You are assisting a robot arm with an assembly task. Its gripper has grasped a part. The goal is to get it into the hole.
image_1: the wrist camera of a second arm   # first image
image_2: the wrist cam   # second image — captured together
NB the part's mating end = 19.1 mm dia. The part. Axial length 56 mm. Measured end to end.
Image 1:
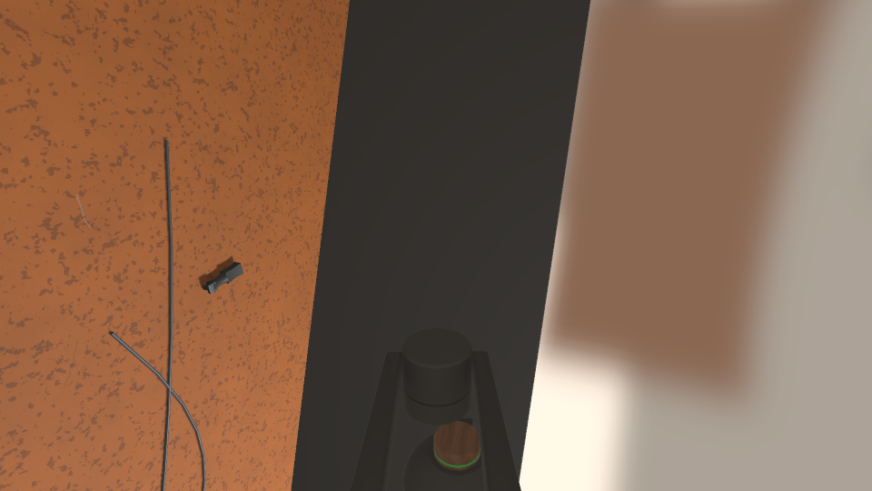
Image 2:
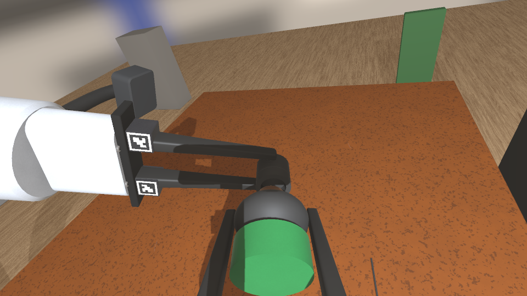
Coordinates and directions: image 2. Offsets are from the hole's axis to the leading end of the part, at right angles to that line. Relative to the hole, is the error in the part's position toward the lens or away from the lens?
Toward the lens
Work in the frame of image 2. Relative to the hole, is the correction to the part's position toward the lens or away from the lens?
Away from the lens
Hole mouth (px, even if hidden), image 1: (437, 400)
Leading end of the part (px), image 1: (457, 437)
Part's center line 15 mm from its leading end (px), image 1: (456, 465)
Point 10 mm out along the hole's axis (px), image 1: (437, 420)
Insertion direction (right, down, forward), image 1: [-0.01, -0.94, -0.33]
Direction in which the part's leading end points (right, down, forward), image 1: [-0.01, -0.94, -0.33]
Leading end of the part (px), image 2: (271, 195)
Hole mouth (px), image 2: (273, 187)
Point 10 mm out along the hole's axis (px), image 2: (273, 197)
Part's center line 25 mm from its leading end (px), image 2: (271, 225)
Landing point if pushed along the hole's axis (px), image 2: (270, 179)
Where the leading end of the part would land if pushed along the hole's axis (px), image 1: (457, 406)
